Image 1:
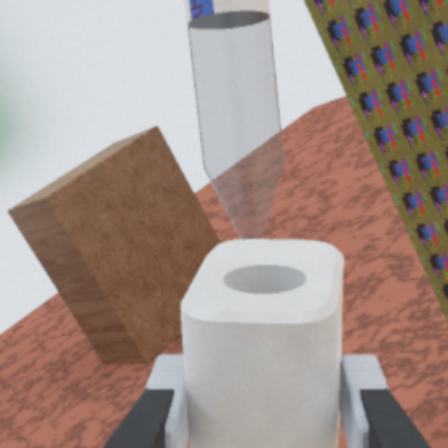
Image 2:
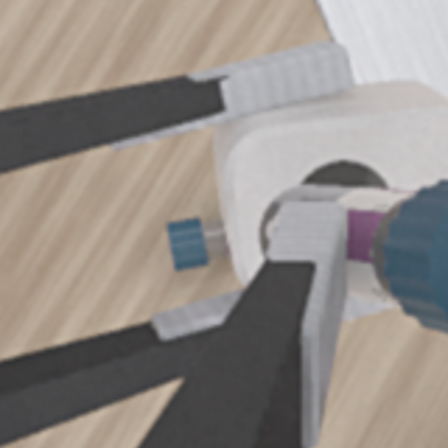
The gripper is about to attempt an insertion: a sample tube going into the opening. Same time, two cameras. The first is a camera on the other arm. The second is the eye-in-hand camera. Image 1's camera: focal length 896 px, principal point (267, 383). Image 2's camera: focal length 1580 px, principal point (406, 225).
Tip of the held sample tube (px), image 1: (251, 238)
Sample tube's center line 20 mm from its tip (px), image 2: (341, 239)
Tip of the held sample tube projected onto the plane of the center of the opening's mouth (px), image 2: (271, 215)
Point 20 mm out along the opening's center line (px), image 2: (366, 246)
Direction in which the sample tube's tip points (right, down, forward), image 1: [0.10, 0.98, 0.19]
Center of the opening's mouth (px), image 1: (264, 278)
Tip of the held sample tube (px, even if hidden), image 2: (277, 230)
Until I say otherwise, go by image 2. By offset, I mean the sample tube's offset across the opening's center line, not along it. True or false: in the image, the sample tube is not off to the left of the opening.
False
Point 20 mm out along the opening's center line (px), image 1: (262, 138)
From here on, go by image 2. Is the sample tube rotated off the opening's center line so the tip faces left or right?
Left
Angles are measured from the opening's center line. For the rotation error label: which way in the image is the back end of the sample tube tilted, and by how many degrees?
Right, 14°
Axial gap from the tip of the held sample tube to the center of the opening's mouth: 8.8 mm
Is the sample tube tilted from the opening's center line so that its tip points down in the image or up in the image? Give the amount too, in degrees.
8° down
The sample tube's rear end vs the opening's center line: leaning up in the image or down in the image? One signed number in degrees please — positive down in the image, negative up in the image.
-8
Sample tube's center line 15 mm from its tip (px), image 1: (239, 121)
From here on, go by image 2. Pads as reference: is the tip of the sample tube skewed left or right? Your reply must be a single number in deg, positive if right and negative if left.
-25
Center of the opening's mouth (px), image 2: (343, 211)
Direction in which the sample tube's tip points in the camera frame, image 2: [-0.40, -0.04, 0.92]
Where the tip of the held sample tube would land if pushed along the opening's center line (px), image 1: (253, 300)
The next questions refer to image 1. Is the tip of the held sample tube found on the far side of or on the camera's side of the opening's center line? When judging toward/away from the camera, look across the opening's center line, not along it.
Camera's side
